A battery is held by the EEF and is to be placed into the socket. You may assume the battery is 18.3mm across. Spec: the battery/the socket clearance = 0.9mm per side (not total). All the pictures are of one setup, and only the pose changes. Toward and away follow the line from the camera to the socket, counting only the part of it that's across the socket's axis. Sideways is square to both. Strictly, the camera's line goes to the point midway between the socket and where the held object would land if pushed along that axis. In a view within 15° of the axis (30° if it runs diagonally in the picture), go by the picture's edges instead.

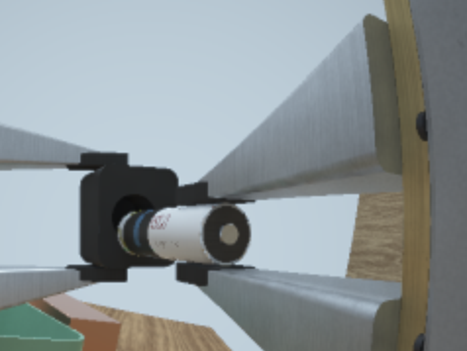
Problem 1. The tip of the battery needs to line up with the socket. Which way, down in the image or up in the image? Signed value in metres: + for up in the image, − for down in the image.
0.007

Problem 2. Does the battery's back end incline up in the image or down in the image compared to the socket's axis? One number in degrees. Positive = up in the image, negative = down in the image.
0.0

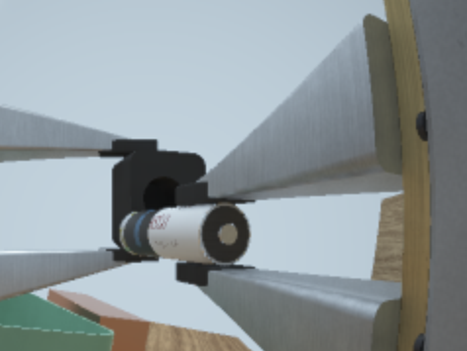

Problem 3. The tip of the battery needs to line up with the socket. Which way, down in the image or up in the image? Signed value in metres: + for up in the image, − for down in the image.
0.012

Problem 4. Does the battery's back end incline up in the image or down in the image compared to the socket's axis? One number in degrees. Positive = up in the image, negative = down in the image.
-3.0

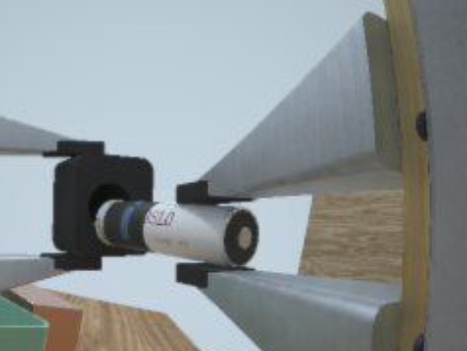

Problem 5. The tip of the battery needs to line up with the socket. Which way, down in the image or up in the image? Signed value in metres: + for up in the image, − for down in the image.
0.007

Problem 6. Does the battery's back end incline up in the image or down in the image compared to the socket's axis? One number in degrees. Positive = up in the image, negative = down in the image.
-2.8

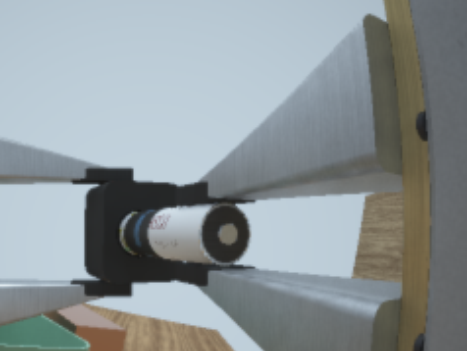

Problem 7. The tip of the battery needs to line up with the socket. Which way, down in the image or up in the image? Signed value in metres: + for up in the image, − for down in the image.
0.000

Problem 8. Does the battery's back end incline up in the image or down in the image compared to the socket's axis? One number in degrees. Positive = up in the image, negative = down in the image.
0.0

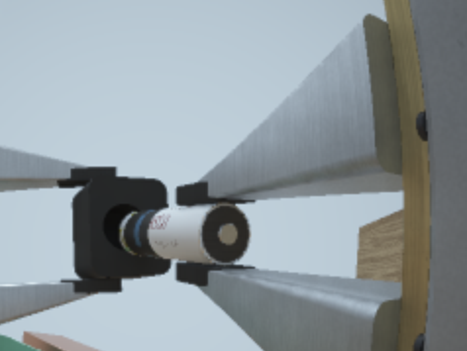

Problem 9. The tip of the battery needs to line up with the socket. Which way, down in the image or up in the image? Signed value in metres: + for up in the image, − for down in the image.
0.005

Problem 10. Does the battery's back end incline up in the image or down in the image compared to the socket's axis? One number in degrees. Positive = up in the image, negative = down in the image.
-8.0

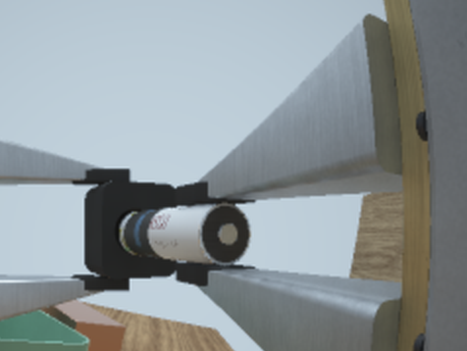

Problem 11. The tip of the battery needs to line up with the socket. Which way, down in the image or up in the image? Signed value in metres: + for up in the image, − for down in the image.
0.001

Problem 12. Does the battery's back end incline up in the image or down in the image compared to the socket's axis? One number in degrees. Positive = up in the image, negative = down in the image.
0.0

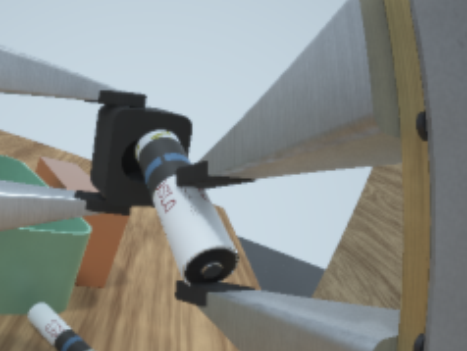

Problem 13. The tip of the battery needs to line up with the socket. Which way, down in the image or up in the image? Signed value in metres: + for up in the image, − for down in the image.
-0.007

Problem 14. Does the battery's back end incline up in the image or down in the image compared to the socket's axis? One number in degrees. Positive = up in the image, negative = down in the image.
-20.9

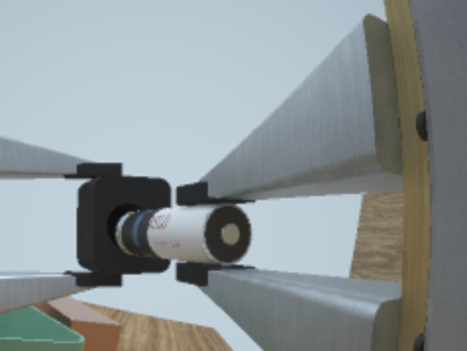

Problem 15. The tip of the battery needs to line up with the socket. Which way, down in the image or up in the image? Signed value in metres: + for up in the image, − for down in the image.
0.003

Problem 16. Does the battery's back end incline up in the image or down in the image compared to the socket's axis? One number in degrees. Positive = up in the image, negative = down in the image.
0.0
